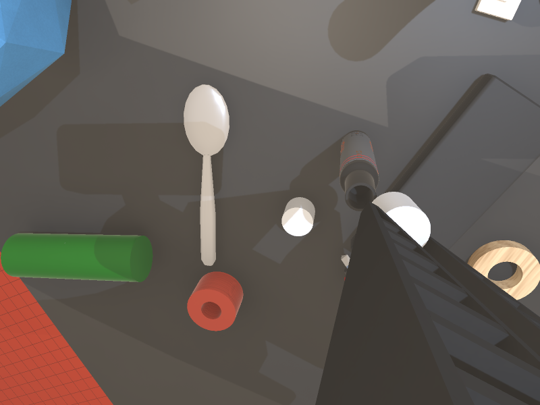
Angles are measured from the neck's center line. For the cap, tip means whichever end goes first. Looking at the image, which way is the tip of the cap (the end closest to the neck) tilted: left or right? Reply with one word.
left

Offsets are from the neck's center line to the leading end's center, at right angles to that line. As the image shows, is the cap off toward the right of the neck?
Yes

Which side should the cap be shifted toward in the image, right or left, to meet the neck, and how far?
Left, 10 mm

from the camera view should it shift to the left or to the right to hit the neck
to the left

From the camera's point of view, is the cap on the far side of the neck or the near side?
The far side

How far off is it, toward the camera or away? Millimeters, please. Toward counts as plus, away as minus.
-8 mm

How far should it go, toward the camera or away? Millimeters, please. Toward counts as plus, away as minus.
+8 mm
